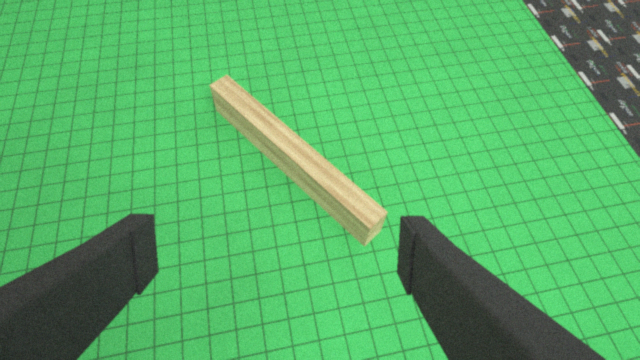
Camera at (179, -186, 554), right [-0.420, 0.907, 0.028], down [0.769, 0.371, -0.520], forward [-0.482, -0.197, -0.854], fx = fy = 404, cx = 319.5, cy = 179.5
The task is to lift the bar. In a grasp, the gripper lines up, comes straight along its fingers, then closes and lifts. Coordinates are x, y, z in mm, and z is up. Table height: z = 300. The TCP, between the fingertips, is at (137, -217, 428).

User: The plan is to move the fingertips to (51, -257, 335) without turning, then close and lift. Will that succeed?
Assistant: No
